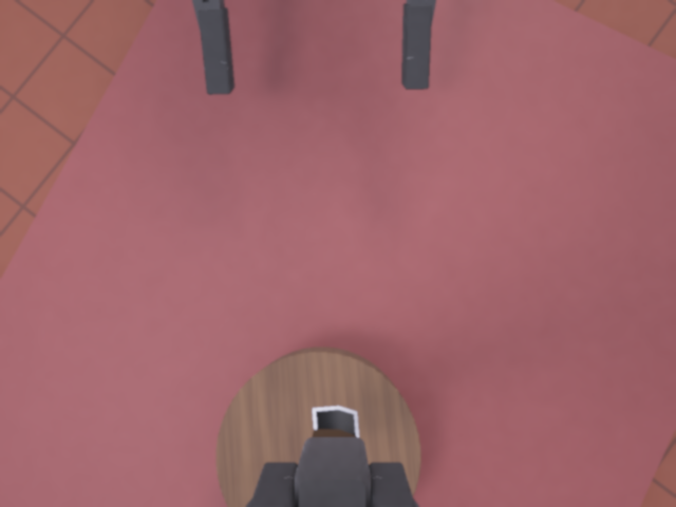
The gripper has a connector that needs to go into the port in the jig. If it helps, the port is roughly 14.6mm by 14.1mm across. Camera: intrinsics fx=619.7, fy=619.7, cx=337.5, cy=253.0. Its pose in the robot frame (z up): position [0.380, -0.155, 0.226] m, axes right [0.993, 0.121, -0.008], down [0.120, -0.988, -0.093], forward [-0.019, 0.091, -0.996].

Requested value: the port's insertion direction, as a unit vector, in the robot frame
[0.00, 0.00, -1.00]

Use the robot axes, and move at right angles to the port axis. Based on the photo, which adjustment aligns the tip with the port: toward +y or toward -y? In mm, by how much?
+y, 1 mm

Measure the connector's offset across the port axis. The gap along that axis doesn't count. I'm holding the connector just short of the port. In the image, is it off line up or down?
down

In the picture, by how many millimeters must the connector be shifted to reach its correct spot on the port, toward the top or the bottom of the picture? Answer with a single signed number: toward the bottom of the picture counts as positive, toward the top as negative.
-1 mm

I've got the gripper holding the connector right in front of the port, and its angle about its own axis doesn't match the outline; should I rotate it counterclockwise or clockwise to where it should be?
Rotate it 5° counterclockwise.

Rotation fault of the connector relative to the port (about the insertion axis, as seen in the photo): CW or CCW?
CW
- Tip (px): [335, 451]

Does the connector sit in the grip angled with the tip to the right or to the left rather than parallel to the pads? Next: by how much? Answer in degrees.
0 degrees

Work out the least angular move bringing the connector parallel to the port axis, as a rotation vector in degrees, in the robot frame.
[0, 0, 0]

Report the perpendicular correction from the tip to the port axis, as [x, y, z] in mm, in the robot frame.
[-0.1, 0.7, 0.0]

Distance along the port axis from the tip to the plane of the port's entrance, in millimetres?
Can't tell exactly when looking along the axis: roughly 21 to 45 mm. A side view would help.
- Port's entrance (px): [336, 429]
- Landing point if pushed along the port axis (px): [336, 431]
